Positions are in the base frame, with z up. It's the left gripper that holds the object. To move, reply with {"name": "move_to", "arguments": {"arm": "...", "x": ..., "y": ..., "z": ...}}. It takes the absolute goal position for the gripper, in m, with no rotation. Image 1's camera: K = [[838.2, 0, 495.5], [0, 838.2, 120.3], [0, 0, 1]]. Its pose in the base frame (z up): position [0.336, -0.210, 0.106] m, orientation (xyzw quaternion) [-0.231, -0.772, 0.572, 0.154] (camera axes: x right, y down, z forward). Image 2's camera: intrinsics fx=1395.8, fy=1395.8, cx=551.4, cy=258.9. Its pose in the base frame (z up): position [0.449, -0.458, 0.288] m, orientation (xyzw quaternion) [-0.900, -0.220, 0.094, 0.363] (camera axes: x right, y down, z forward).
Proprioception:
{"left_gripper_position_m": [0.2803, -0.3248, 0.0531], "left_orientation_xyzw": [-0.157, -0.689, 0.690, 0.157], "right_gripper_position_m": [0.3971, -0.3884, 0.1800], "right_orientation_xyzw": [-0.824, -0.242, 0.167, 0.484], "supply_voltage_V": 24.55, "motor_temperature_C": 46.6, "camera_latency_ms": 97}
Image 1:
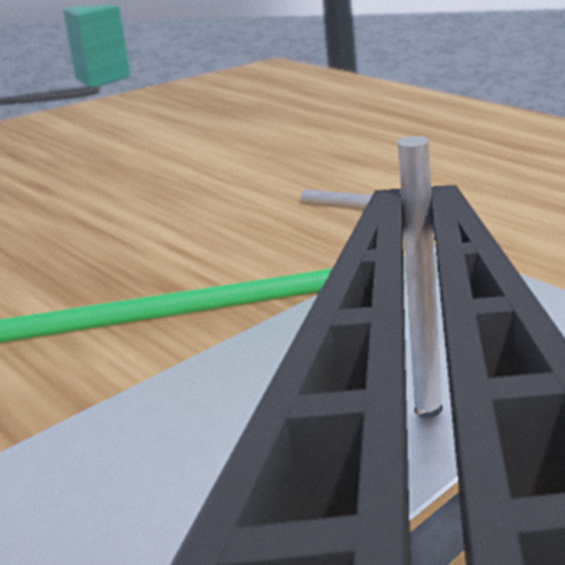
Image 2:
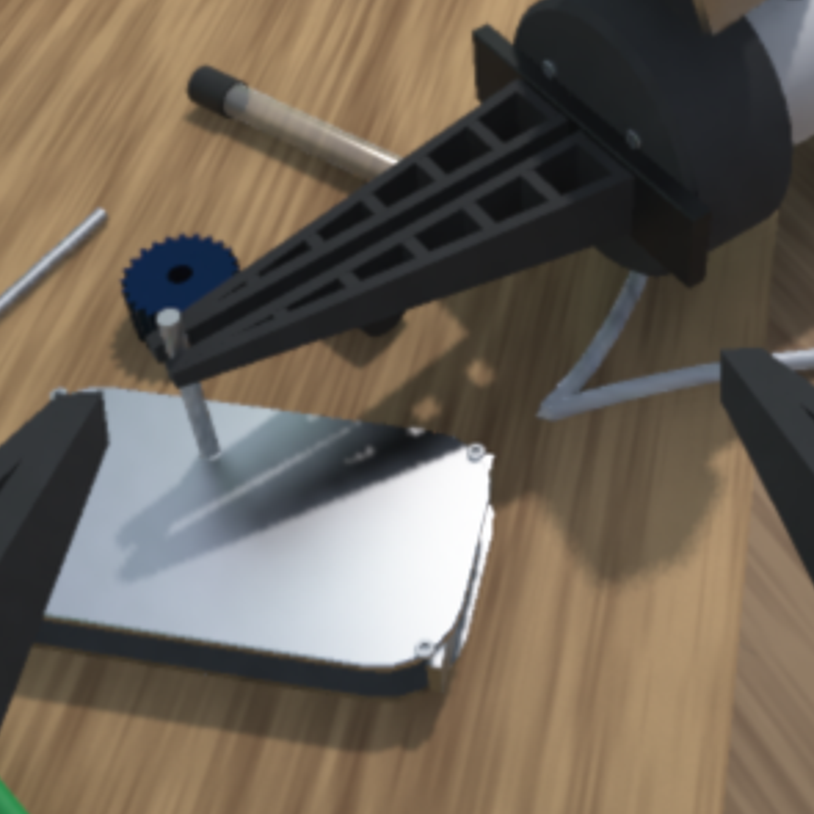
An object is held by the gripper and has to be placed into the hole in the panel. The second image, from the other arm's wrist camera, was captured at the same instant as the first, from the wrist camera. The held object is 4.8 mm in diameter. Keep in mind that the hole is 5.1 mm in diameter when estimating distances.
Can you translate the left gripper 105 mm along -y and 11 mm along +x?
{"name": "move_to", "arguments": {"arm": "left", "x": 0.2913, "y": -0.4298, "z": 0.0531}}
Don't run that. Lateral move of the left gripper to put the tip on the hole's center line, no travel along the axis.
{"name": "move_to", "arguments": {"arm": "left", "x": 0.2803, "y": -0.3248, "z": 0.0531}}
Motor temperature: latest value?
46.6 C
